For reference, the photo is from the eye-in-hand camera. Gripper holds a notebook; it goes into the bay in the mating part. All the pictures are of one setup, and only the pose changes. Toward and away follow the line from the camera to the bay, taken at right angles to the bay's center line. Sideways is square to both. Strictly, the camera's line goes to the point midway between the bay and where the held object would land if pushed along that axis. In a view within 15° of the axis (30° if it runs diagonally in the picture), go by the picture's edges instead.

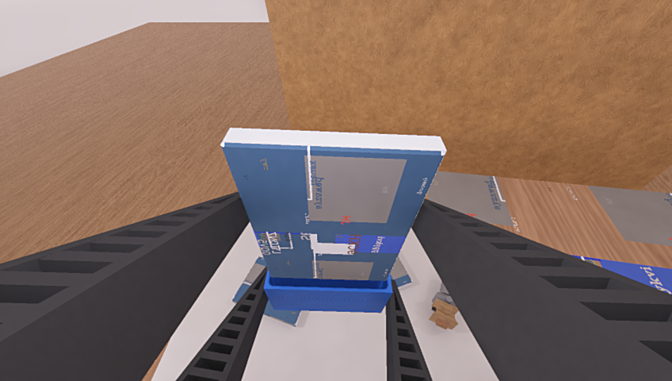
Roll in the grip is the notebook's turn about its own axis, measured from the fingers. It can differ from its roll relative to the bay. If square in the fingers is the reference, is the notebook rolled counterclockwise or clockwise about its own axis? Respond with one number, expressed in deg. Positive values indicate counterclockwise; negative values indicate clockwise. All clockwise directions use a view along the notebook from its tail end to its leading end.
0
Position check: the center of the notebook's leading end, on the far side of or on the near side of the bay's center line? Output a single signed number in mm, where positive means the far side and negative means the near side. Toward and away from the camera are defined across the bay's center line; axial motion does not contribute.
0.0

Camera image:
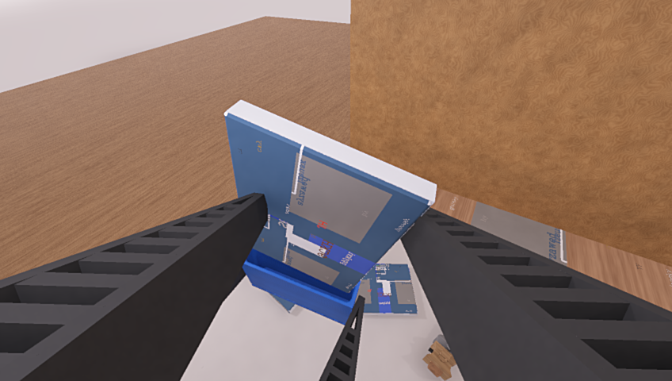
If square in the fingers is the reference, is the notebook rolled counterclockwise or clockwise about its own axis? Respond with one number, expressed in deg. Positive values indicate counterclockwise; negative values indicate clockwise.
-20
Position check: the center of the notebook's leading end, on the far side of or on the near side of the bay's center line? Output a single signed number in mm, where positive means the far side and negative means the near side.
+1.4

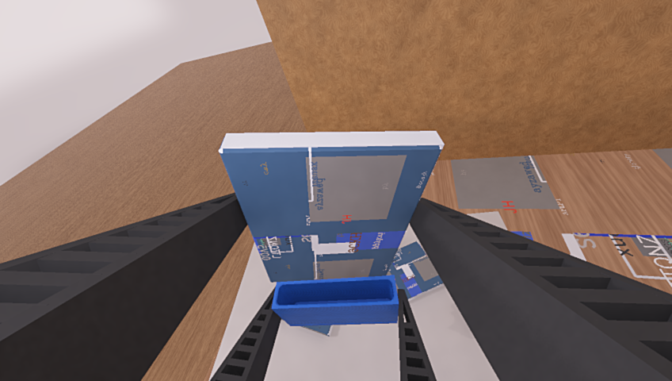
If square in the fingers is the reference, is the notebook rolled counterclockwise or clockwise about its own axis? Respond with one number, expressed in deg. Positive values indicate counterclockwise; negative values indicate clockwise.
+5
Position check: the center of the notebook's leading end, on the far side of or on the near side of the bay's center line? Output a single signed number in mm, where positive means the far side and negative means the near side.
+7.0

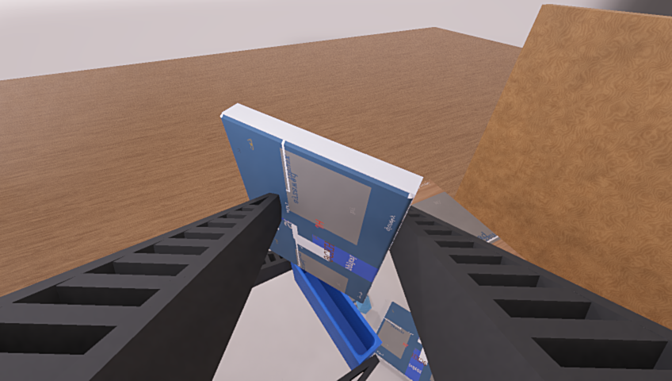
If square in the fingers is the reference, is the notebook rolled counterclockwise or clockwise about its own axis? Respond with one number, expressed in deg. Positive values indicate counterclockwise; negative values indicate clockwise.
-28
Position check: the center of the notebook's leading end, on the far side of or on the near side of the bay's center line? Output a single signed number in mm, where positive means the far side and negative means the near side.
+10.5
